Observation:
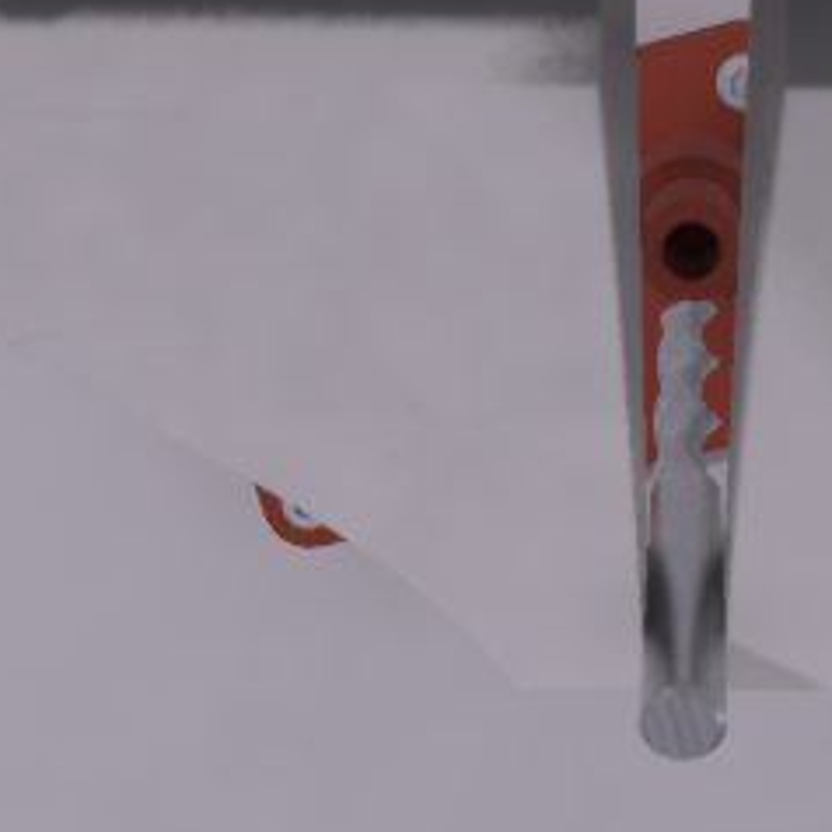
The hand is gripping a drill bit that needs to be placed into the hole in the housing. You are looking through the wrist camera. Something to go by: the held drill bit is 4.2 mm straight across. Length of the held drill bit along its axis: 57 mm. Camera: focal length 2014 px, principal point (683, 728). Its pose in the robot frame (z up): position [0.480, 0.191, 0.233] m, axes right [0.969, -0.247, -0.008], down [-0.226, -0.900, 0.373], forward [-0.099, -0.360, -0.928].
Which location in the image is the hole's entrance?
(691, 252)
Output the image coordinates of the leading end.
(688, 313)
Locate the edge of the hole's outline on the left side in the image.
(661, 252)
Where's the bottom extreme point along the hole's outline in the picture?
(691, 281)
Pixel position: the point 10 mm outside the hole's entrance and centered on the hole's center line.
(690, 270)
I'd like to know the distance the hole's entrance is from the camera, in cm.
18.4 cm
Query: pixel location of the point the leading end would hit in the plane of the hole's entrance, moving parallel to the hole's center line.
(691, 235)
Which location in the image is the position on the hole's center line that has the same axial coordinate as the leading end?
(688, 333)
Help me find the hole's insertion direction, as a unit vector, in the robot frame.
[0.00, 0.00, -1.00]
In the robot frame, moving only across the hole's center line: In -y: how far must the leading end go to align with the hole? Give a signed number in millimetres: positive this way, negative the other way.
1
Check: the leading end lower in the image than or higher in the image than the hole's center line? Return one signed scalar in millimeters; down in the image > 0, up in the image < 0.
-1
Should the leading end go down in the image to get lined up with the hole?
Yes
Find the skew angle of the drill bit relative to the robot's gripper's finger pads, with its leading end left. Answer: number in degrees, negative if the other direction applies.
0.0
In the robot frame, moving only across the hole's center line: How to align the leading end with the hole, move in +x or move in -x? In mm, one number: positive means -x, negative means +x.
0
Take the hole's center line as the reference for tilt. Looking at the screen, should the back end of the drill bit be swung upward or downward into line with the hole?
upward
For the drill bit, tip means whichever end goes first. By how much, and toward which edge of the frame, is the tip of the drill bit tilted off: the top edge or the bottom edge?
9.0° toward the top edge
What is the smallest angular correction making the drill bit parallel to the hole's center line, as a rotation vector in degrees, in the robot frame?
[-9, 2, 0]
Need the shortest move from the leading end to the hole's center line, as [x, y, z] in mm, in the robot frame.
[-0.3, -1.4, 0.0]
